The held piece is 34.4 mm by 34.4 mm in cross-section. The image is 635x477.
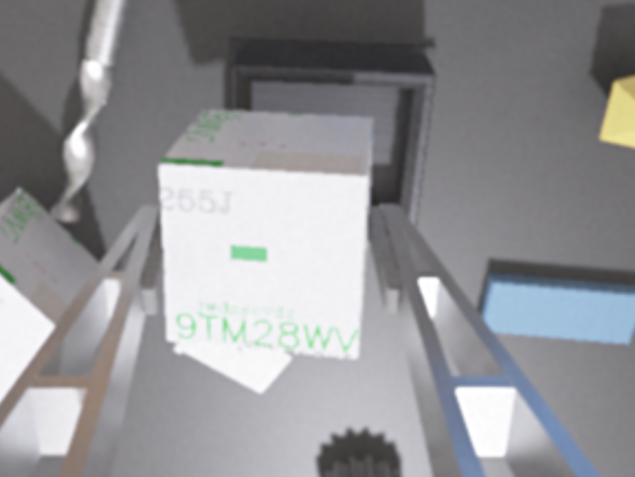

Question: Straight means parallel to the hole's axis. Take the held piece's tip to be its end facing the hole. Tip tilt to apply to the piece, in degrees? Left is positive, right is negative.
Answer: +7.3°
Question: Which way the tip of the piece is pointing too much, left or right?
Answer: It points too much to the right.
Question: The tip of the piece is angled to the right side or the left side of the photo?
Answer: It is angled to the right side.
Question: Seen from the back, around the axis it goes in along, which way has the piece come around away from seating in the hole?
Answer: Counterclockwise
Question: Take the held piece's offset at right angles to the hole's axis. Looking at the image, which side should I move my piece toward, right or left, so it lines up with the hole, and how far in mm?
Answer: Right, 9.4 mm
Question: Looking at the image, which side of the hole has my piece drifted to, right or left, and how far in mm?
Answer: Left, 9.4 mm
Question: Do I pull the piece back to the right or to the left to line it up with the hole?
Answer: right
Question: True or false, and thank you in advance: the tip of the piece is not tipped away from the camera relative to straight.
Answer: False
